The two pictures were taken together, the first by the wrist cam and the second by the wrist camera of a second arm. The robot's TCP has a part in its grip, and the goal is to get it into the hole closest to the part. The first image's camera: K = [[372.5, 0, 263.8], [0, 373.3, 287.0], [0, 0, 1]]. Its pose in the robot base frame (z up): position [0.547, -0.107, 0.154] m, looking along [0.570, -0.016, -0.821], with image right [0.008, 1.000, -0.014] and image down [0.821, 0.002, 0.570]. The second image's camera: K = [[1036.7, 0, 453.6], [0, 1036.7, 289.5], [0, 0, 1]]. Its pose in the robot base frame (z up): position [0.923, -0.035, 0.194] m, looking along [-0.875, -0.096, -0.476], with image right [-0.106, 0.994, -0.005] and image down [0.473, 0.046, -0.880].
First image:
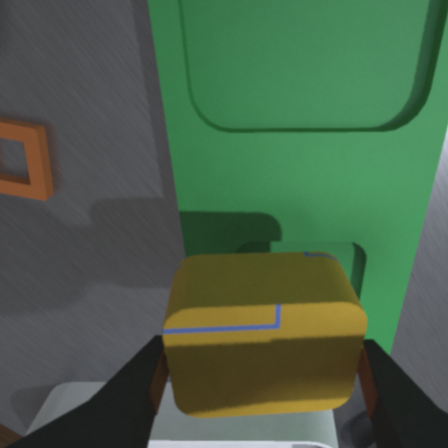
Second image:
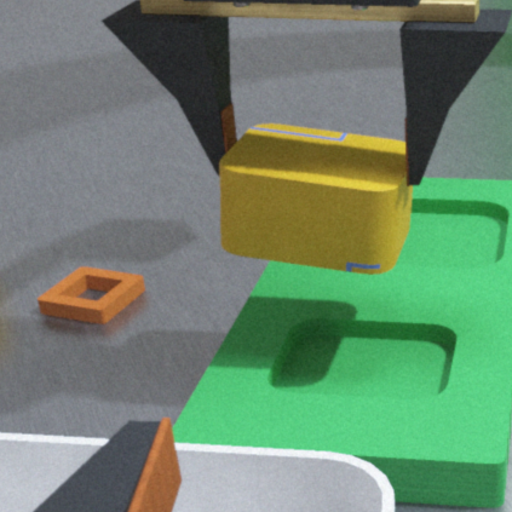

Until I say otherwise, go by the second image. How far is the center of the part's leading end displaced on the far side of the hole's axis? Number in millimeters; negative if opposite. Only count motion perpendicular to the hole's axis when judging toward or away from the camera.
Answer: 18.8
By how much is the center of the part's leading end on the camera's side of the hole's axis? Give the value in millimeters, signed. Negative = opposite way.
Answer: -18.8
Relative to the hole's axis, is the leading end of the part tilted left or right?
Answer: left
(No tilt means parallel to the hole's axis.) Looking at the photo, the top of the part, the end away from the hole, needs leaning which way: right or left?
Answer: left
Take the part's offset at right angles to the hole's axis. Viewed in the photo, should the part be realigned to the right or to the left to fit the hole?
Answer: Right
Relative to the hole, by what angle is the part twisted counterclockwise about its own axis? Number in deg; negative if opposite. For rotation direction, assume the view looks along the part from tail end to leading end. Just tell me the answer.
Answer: -1
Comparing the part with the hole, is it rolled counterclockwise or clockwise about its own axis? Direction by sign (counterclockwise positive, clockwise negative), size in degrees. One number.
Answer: -1
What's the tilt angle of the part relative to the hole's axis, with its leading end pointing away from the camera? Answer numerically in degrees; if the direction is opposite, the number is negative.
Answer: 1
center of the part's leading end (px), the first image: (258,307)
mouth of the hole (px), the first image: (298,286)
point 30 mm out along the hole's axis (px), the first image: (303,331)
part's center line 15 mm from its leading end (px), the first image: (262,336)
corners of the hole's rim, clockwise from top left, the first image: (231,241), (369,241), (355,325), (237,325)
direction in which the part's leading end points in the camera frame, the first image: [-0.09, -0.56, 0.82]
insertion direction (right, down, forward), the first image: [0.01, -0.57, 0.82]
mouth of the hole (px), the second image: (365,356)
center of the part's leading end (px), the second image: (318,235)
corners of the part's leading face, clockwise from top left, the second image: (255,198), (413,220), (390,278), (213,252)
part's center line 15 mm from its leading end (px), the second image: (320,193)
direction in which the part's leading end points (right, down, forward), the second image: [-0.09, 0.88, 0.47]
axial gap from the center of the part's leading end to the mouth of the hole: 35.2 mm
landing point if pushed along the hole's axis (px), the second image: (325,329)
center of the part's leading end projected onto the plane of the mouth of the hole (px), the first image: (261,256)
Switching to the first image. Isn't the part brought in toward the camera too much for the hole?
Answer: Yes
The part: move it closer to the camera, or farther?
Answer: Farther
